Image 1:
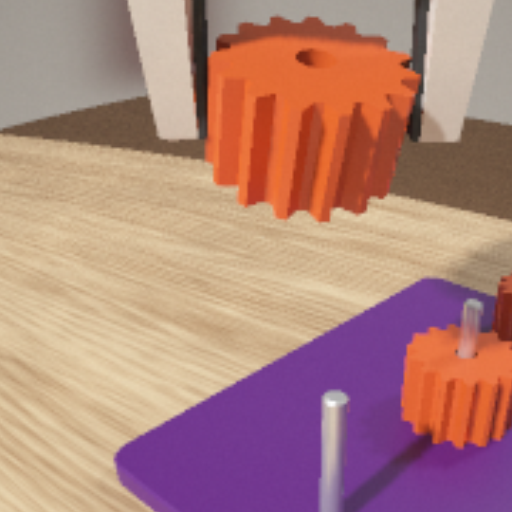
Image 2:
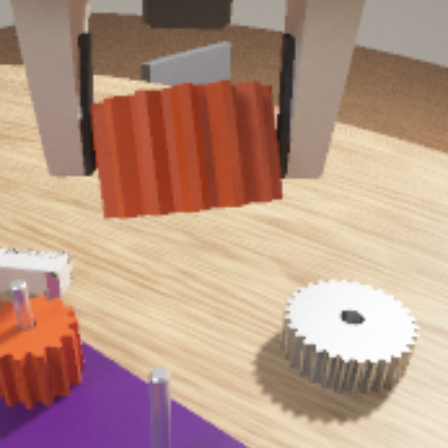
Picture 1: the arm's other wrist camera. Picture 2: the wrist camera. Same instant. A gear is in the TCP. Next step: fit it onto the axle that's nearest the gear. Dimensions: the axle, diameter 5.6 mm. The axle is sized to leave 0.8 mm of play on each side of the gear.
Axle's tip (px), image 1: (335, 396)
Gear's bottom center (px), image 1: (300, 159)
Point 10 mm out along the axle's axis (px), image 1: (337, 356)
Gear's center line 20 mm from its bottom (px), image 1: (314, 68)
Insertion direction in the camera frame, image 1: [-0.01, 0.87, 0.49]
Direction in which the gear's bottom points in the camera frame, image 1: [-0.13, 0.60, 0.78]
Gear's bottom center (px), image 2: (192, 205)
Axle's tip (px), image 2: (159, 372)
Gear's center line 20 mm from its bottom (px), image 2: (181, 106)
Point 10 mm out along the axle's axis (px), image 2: (158, 342)
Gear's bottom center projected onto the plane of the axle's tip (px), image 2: (189, 388)
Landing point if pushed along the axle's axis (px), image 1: (299, 381)

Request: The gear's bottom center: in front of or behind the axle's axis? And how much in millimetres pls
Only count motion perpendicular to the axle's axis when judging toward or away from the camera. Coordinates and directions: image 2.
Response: In front, 5.7 mm

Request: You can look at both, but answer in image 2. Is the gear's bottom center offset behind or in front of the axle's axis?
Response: In front

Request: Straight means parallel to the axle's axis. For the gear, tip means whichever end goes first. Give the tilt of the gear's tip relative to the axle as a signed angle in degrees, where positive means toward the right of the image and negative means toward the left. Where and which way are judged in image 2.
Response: +6.6°

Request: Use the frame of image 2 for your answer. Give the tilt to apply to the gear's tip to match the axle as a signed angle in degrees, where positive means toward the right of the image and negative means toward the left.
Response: -6.6°

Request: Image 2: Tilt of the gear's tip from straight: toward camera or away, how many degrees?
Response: Toward, 23.0°

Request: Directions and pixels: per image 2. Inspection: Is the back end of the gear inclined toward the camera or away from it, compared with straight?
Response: The back end is inclined 23.0° away from the camera.

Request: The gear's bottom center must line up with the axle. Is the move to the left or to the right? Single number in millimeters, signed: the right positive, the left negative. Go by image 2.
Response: -7.7

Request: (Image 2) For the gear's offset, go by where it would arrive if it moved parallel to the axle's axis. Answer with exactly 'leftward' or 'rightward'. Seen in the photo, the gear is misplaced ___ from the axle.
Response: rightward
